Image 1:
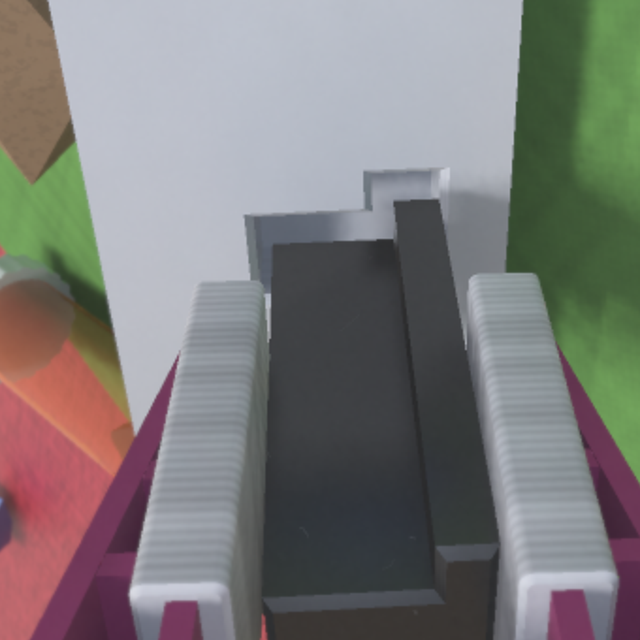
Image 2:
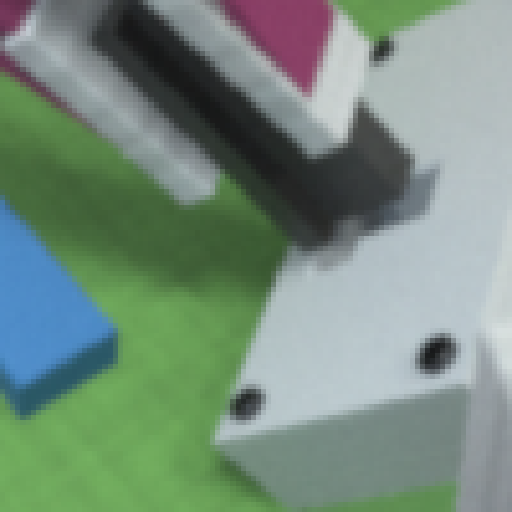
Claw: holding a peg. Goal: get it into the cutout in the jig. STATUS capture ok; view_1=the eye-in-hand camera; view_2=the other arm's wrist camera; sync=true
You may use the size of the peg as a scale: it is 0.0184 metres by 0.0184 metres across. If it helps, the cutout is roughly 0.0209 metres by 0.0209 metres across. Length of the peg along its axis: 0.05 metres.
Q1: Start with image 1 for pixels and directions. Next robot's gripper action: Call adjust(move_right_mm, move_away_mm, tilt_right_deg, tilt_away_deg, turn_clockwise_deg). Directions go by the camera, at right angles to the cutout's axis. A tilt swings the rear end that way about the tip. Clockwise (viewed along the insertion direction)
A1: adjust(-0.8, -0.1, 0, 0, 0)
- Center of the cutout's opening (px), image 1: (348,256)
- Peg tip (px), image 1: (356,266)
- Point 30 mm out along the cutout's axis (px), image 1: (359,441)
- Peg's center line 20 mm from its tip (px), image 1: (364,384)
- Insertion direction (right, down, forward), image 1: [-0.05, -0.61, 0.79]
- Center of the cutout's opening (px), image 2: (378,205)
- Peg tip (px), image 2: (367,198)
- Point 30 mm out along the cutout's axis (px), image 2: (253,74)
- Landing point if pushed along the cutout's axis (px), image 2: (374,206)
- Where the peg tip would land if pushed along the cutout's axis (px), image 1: (355,256)
